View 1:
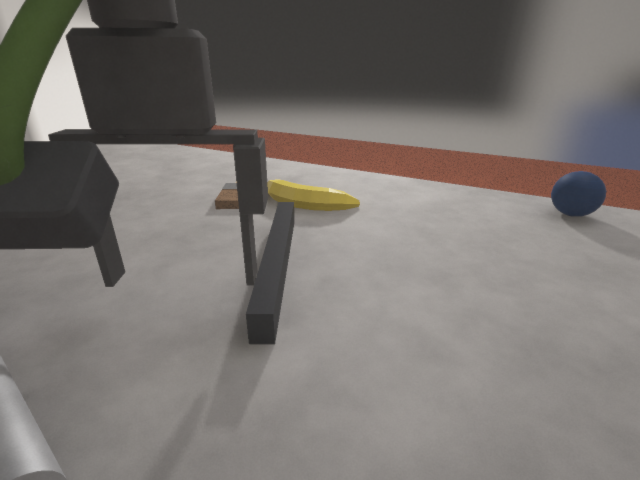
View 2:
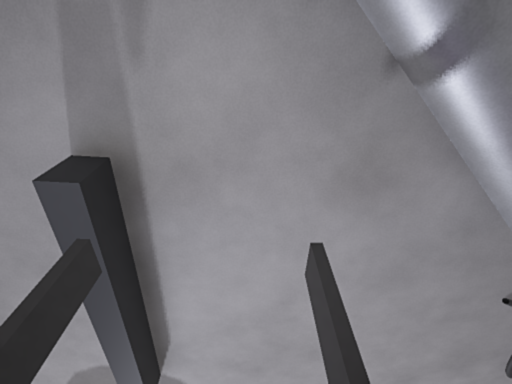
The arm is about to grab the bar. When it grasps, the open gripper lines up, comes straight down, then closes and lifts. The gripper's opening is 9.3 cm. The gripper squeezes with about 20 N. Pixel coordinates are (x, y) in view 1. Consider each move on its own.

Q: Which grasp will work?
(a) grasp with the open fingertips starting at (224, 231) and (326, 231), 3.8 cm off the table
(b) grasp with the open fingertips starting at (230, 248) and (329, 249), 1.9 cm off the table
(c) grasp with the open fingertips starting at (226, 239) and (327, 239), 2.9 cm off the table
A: (b)
